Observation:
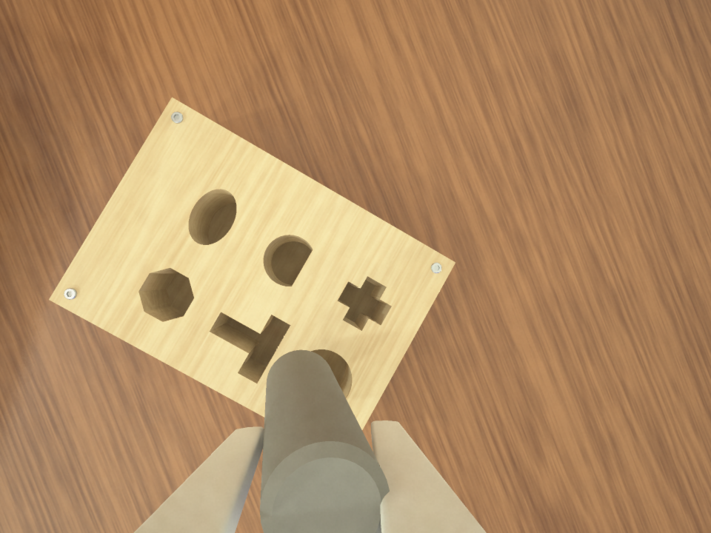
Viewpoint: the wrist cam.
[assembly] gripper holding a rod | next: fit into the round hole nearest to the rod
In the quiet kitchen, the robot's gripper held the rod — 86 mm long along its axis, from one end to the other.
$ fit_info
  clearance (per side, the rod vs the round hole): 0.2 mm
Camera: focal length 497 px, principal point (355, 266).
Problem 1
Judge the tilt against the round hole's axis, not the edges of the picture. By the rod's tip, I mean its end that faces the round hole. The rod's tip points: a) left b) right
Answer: a
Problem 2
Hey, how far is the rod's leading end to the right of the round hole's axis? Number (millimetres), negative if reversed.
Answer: -7.3
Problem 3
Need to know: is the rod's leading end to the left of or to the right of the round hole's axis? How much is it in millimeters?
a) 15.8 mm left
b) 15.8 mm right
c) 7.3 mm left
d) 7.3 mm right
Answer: c
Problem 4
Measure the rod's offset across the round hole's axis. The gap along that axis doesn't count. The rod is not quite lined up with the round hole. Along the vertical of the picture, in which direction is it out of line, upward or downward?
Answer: Upward
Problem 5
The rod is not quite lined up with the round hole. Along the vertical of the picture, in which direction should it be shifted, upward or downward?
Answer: Downward
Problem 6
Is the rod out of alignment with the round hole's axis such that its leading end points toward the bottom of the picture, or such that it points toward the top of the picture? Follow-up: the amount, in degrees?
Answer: Up, 3°
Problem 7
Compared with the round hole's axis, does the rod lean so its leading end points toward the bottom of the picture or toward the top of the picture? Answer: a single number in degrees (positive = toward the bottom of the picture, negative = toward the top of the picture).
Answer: -3
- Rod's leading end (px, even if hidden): (300, 381)
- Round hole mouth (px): (321, 380)
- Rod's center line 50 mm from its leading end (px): (311, 434)
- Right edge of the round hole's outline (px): (352, 380)
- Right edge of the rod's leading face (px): (327, 380)
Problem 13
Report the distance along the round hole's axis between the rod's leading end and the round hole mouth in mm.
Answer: Unclear from nearly end-on: roughly 0 to 20 mm. A look from the side would settle it.
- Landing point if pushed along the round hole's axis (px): (301, 374)
